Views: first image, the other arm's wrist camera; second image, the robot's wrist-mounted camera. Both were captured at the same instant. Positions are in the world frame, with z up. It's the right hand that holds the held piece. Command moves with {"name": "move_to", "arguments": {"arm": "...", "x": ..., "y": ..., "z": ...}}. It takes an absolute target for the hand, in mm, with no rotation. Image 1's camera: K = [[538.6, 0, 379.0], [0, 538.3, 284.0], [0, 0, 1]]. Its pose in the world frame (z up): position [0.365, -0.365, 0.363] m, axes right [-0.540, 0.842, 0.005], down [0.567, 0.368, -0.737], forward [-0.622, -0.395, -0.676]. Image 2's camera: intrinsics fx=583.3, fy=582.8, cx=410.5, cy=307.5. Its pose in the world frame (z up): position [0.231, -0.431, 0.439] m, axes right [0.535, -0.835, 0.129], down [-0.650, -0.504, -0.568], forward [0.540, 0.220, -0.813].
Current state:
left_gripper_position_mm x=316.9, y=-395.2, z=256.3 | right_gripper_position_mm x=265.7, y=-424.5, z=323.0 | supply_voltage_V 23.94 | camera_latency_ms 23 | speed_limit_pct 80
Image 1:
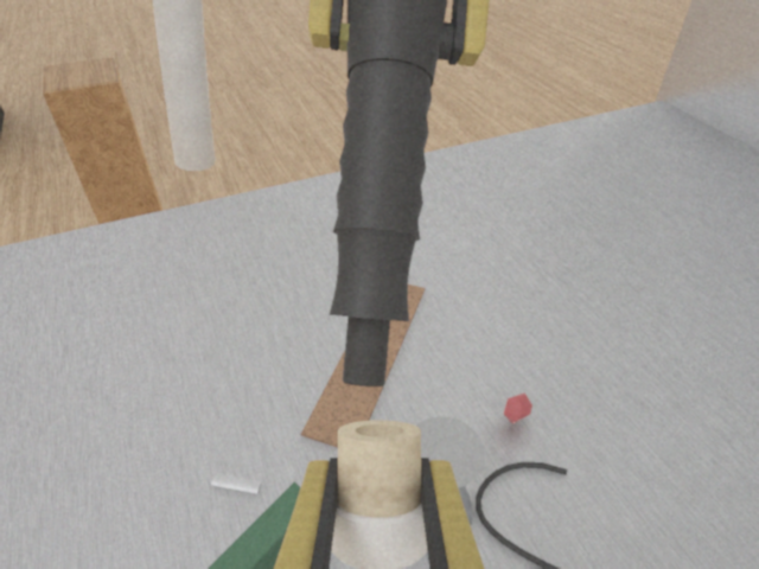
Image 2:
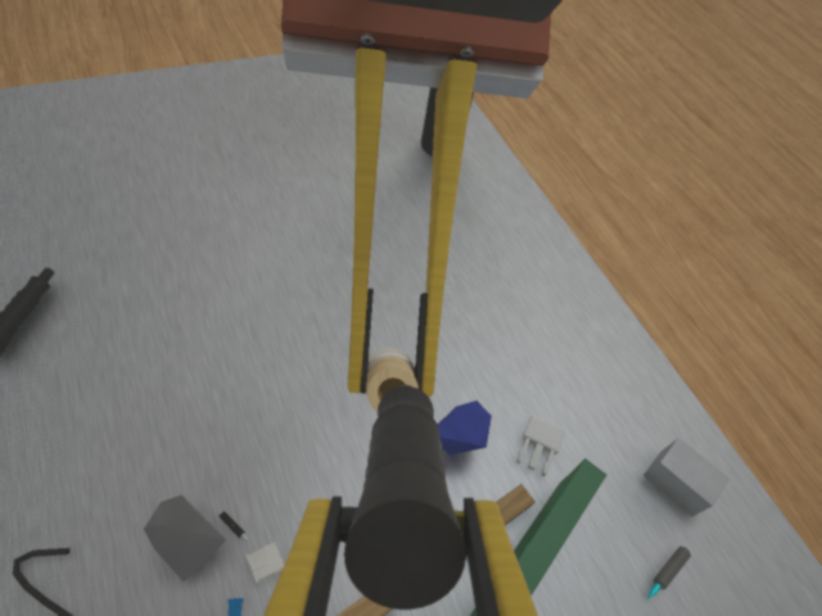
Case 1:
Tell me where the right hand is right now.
x=265.7, y=-424.5, z=323.0
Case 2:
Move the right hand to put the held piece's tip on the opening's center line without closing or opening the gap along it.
{"name": "move_to", "arguments": {"arm": "right", "x": 263.1, "y": -422.3, "z": 322.0}}
